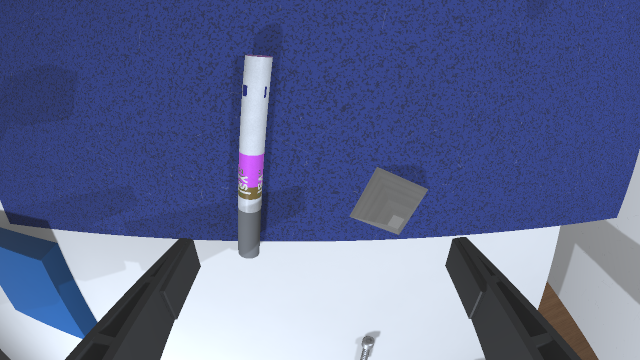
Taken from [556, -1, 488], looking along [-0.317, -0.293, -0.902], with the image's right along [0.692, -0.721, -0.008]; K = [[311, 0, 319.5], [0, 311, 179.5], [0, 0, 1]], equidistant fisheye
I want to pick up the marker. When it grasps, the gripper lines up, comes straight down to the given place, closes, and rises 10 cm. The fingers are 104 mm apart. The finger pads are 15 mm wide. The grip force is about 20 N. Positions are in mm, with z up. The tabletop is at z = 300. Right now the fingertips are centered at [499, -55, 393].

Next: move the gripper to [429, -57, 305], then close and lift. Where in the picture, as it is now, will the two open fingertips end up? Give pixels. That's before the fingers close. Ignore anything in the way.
[192, 230] and [328, 233]

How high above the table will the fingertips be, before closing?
5 mm

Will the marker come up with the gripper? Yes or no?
Yes

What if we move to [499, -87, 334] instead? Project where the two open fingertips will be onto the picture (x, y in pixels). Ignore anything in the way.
[273, 220] and [442, 218]

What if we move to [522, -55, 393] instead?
[226, 221] and [490, 217]

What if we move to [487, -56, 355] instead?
[211, 221] and [406, 221]

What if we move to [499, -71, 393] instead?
[226, 273] and [465, 269]
